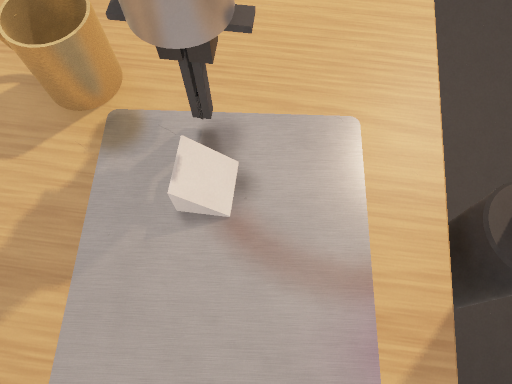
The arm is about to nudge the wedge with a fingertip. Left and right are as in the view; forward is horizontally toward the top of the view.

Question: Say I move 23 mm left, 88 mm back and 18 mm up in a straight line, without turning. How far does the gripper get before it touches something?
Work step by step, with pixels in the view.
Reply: Path of the gripper's tip: (203, 113) to (166, 192)
Height above the table: 18 mm to 36 mm
After 34 mm, a finger hits the wedge at (198, 145).
Answer: About 34 mm
